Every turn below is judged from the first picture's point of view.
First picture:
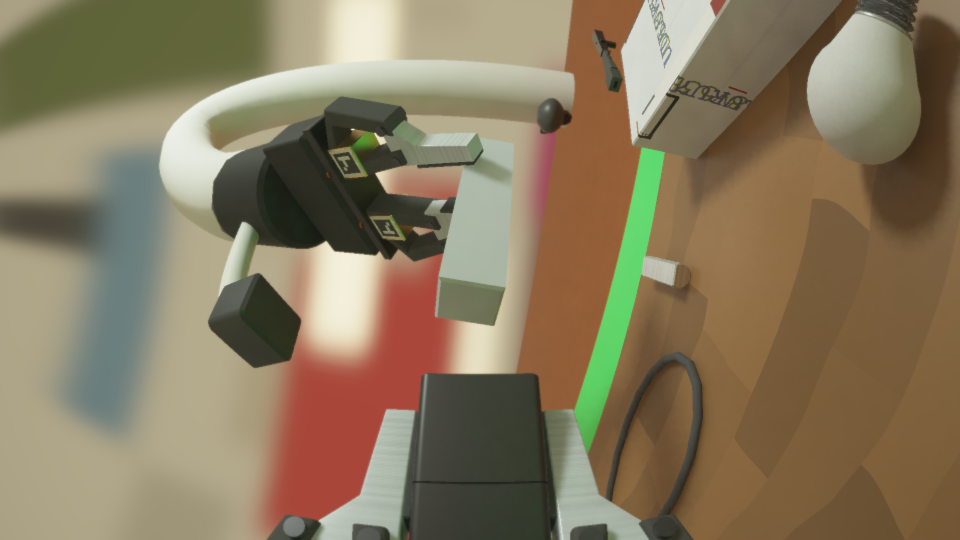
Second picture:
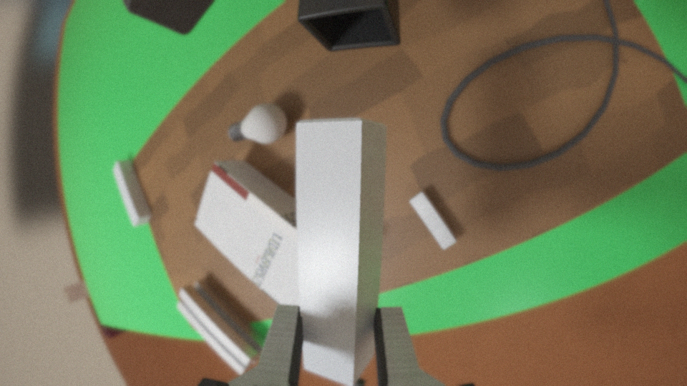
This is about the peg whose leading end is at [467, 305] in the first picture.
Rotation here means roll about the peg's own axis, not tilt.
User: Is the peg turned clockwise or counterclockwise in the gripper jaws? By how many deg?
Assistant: 27° clockwise
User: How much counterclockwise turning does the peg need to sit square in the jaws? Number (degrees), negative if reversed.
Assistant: 27
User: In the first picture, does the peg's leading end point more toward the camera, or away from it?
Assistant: toward
